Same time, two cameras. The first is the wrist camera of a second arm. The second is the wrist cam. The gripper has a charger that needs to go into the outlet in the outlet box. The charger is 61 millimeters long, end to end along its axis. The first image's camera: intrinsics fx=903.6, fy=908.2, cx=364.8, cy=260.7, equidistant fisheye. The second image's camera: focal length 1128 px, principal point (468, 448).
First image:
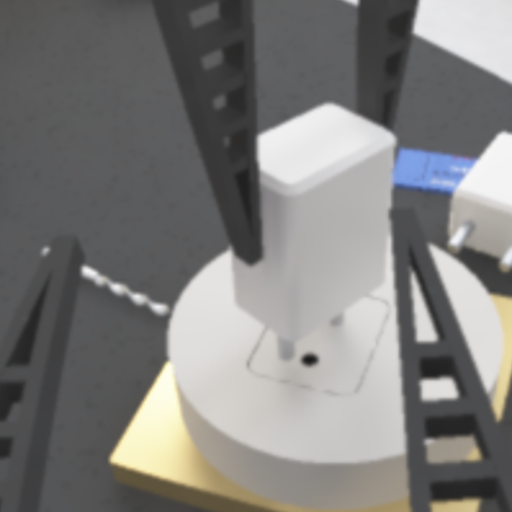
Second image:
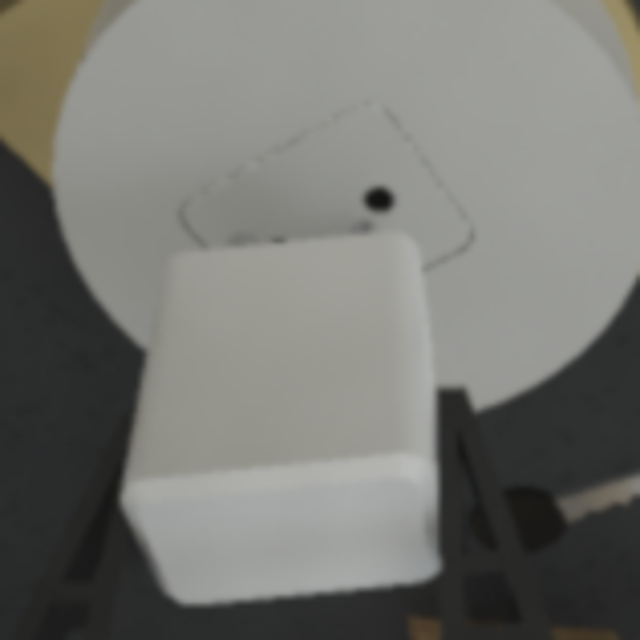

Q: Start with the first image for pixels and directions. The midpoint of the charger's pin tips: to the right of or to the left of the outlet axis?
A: left
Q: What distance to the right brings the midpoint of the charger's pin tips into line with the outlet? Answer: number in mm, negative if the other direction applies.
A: 3
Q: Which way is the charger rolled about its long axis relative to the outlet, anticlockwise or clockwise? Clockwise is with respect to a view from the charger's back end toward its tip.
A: clockwise
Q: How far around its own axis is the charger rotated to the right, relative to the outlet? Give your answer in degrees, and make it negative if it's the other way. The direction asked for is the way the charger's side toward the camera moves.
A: -26
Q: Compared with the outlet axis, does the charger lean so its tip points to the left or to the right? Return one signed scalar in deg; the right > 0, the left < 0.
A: -1
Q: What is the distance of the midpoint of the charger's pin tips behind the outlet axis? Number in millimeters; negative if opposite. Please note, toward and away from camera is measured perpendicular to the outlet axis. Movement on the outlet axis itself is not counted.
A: -3
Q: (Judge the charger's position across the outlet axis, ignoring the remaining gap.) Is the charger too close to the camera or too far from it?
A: Too close
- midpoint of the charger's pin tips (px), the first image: (311, 339)
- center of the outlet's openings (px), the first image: (321, 335)
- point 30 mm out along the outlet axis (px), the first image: (319, 250)
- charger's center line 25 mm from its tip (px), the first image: (311, 265)
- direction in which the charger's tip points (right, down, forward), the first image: [-0.03, 0.79, 0.61]
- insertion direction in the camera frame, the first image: [-0.02, 0.76, 0.65]
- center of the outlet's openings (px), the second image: (328, 226)
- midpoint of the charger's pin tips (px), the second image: (304, 235)
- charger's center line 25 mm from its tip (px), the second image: (299, 342)
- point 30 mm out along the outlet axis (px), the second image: (318, 360)
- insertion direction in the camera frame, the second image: [-0.03, -0.75, 0.66]
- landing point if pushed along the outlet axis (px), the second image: (305, 229)
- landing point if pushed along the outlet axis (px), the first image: (311, 343)
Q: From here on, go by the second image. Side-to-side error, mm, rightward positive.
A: -4 mm
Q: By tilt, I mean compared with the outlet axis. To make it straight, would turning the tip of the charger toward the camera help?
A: Yes
